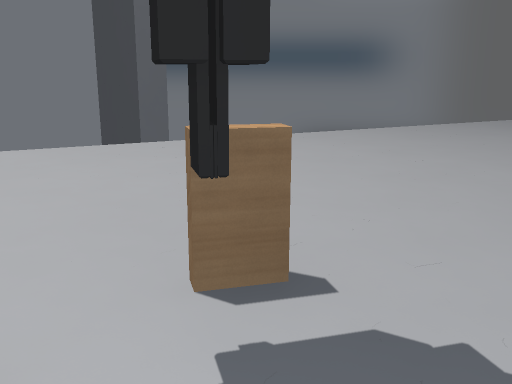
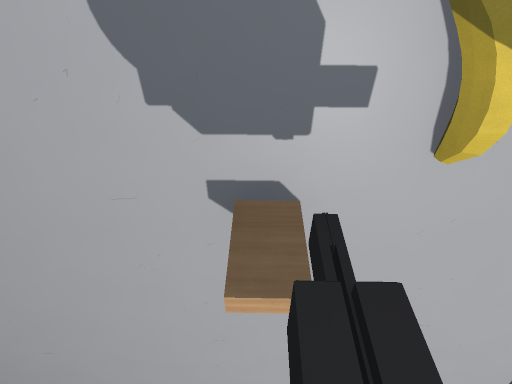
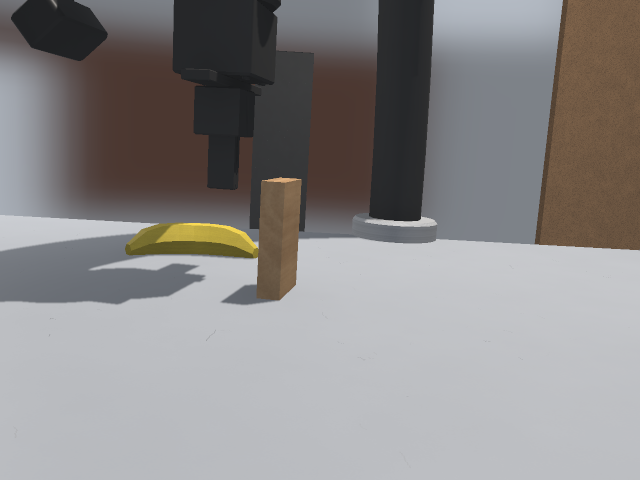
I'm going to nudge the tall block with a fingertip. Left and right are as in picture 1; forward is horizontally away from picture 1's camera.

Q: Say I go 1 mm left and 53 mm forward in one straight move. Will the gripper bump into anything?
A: Yes
